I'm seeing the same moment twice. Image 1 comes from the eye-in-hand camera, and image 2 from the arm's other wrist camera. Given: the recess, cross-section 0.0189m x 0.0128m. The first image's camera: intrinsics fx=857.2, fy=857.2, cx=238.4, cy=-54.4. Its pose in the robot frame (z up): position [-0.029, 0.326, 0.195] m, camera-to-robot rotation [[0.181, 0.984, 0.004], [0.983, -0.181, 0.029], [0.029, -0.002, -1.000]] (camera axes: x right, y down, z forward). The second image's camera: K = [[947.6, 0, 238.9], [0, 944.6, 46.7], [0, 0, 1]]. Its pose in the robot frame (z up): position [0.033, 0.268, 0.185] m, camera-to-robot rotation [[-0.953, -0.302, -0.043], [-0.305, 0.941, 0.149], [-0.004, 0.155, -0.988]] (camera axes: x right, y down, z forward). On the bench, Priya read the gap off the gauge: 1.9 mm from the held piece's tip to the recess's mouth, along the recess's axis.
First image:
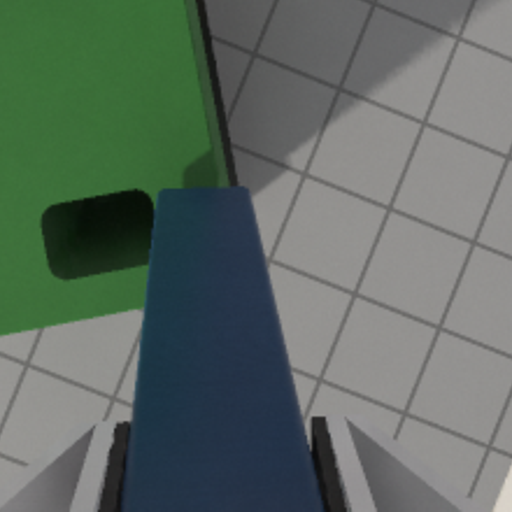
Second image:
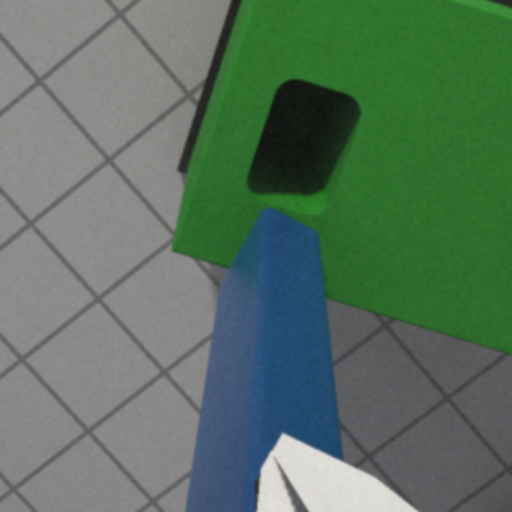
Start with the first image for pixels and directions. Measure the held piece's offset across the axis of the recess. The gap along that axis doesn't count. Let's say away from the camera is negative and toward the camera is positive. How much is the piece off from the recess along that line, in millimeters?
+7.2 mm
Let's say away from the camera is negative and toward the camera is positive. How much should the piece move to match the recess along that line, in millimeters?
-7.2 mm
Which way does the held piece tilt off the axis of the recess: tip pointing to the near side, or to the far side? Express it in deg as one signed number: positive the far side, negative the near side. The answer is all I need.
-1
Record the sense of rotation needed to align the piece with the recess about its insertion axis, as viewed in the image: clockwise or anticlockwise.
anticlockwise
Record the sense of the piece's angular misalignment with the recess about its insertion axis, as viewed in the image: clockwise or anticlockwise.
clockwise
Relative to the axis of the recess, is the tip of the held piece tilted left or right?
left
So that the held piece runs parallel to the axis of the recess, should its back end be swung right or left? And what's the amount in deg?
2° left
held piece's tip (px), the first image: [204, 215]
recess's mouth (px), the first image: [100, 234]
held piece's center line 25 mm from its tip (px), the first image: [207, 278]
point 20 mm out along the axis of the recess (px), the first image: [82, 281]
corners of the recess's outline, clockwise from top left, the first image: [37, 207], [149, 185], [163, 261], [51, 283]
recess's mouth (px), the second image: [303, 147]
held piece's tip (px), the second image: [268, 263]
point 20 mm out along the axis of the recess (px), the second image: [313, 190]
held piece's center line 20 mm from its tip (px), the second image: [266, 327]
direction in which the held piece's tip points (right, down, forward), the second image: [0.04, -0.17, 0.98]
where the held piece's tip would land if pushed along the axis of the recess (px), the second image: [268, 258]
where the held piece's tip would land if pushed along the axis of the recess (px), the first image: [204, 212]
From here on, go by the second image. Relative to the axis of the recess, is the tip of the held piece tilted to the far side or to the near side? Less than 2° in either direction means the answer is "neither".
neither
